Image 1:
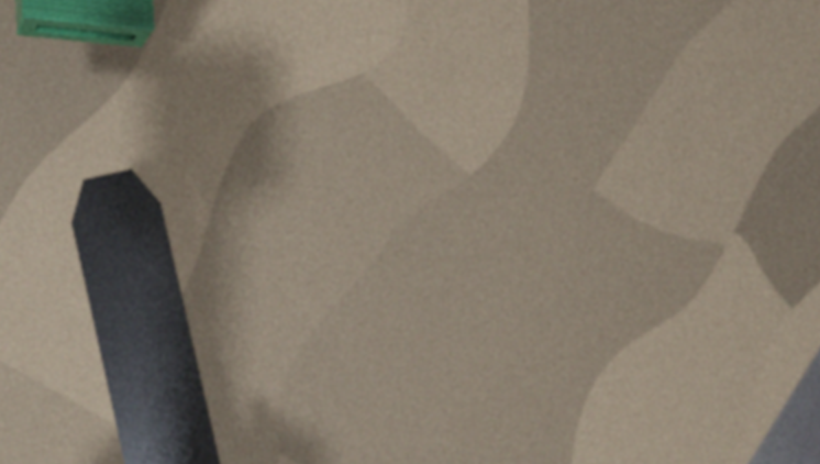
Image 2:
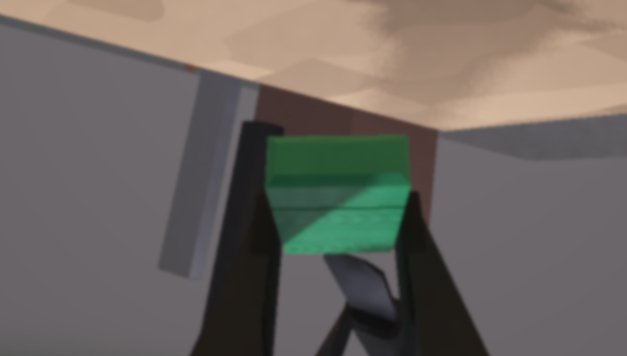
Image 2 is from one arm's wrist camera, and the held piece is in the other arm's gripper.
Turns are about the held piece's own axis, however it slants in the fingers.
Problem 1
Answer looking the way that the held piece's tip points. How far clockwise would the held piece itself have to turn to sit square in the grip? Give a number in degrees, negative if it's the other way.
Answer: 0.3
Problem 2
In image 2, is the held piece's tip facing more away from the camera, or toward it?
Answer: toward
